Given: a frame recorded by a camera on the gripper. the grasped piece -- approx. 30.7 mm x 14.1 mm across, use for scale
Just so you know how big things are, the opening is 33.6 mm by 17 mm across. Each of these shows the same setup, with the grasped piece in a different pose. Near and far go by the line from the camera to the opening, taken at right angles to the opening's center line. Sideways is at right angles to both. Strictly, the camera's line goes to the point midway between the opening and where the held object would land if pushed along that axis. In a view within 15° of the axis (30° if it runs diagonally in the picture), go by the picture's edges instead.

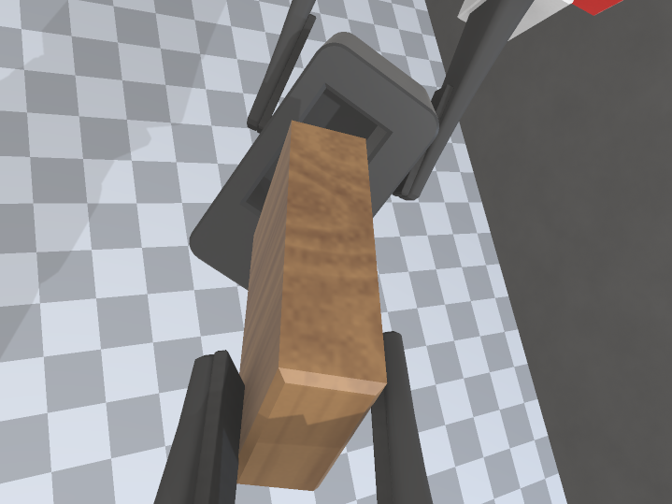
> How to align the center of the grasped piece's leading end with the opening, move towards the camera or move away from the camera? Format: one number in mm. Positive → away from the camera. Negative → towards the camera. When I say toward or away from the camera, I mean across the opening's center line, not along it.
2.7
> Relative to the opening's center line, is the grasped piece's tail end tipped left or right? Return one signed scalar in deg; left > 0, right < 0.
-13
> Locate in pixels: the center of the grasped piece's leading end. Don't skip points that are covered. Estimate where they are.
[306, 185]
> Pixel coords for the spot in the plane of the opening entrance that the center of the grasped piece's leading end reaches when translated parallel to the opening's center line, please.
[317, 157]
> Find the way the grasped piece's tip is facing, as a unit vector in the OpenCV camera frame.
[-0.05, -0.67, 0.74]

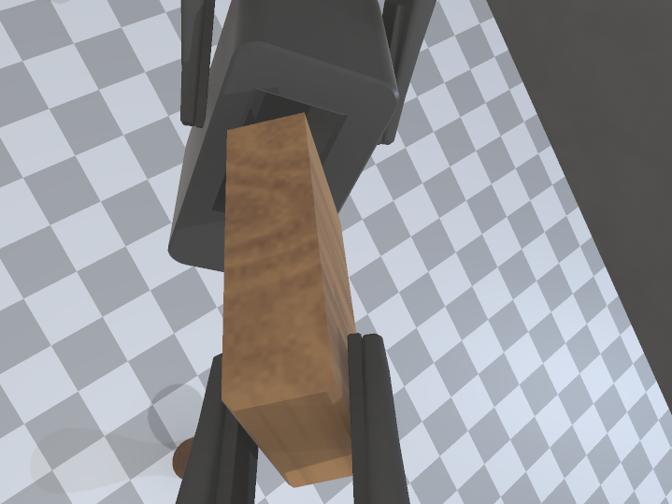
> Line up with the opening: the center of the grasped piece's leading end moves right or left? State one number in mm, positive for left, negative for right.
3.2
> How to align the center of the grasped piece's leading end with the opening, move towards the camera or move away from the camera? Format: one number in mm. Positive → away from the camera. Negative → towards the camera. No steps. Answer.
4.0
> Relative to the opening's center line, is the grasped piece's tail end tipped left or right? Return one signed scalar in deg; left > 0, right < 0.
-3
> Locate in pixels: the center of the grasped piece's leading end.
[288, 176]
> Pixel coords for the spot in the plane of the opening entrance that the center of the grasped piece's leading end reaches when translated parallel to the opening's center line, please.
[288, 153]
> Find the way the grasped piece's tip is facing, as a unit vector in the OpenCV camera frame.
[-0.13, -0.72, 0.68]

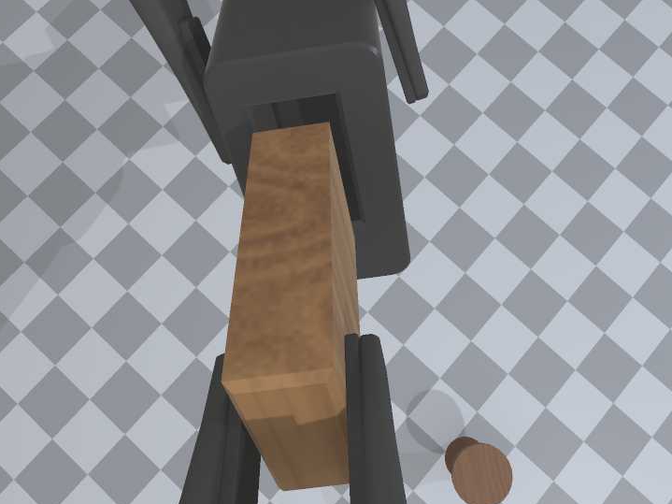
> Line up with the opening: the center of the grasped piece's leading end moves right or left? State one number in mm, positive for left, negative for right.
0.0
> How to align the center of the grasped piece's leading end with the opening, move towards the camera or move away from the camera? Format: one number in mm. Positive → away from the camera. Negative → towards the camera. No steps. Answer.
0.0
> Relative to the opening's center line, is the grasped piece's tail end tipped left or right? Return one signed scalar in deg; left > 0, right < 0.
0
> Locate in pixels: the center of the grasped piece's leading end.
[307, 185]
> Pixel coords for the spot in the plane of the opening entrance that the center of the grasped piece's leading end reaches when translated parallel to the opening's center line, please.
[308, 171]
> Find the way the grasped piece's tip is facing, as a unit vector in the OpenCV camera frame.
[-0.05, -0.67, 0.74]

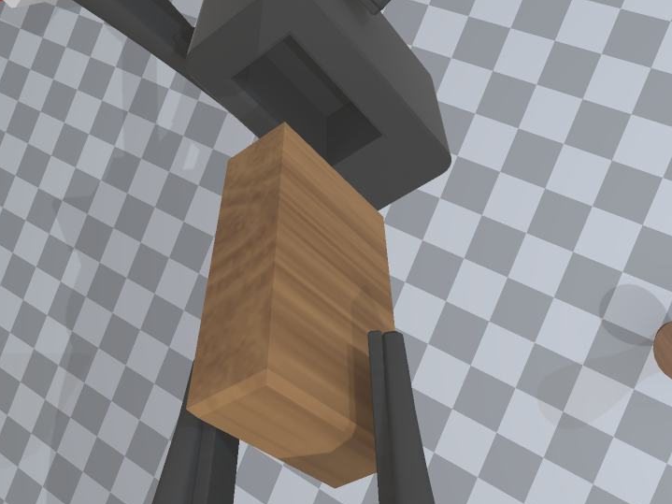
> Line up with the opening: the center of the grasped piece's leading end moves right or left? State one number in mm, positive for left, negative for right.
0.2
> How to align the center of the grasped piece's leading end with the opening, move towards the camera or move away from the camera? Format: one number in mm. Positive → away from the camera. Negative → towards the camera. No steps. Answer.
-0.3
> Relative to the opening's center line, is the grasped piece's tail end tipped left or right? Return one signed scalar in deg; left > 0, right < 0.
0
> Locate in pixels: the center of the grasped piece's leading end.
[309, 185]
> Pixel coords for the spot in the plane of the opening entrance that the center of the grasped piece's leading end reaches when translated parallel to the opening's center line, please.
[310, 111]
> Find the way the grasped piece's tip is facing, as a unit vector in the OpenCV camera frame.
[-0.05, -0.67, 0.74]

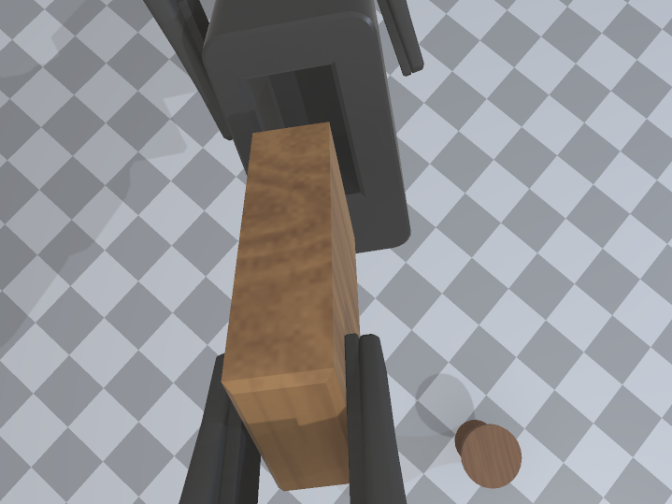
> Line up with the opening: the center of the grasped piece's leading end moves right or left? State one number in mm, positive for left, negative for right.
0.4
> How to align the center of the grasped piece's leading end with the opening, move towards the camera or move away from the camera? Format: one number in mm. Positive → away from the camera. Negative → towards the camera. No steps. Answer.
-2.4
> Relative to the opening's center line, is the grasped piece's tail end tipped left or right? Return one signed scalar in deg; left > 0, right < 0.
0
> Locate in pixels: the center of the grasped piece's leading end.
[307, 185]
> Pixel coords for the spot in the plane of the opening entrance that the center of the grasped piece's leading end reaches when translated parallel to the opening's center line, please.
[308, 152]
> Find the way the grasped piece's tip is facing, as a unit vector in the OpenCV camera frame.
[-0.05, -0.67, 0.74]

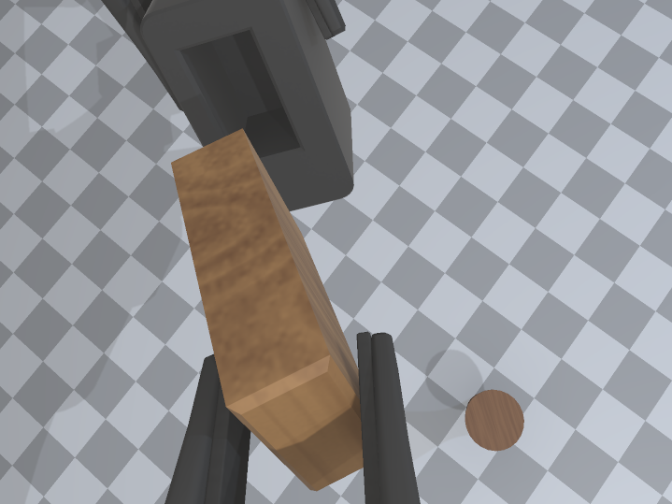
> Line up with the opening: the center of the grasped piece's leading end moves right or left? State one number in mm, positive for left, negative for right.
3.1
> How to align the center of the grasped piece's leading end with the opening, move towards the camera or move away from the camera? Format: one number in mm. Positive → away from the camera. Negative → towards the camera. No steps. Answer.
1.6
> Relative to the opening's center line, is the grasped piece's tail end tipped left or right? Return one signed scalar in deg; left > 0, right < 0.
-18
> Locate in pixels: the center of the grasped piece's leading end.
[240, 197]
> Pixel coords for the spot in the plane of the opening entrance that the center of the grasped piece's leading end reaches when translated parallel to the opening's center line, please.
[257, 100]
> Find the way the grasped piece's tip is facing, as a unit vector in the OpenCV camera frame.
[-0.34, -0.62, 0.70]

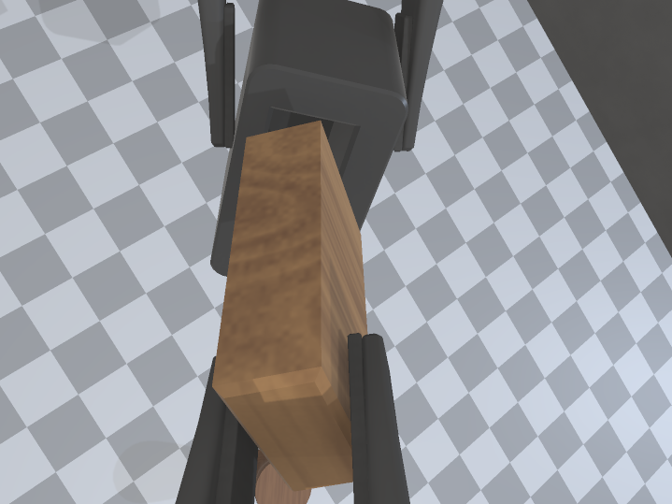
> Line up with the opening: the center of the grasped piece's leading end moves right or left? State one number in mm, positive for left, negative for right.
2.3
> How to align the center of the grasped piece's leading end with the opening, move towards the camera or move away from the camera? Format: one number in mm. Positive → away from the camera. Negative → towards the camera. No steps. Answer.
8.6
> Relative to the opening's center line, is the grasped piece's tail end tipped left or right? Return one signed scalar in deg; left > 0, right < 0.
0
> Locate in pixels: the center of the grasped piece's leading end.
[307, 185]
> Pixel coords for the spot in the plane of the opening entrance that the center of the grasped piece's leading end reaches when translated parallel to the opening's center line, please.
[308, 150]
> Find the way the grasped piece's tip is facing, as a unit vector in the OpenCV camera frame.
[-0.05, -0.67, 0.74]

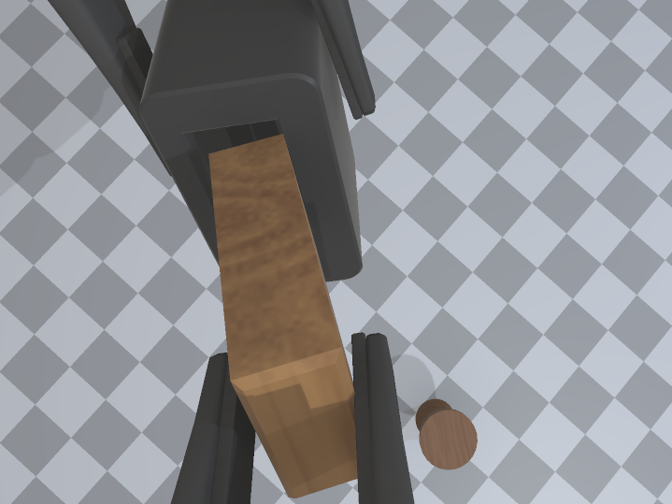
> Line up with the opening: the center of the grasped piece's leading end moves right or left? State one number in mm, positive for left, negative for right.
2.8
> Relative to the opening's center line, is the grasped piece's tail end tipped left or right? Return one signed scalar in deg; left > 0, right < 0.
-8
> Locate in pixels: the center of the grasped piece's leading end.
[266, 202]
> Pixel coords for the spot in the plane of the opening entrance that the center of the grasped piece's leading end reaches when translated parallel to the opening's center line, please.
[267, 189]
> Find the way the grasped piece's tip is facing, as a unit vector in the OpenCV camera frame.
[-0.24, -0.60, 0.77]
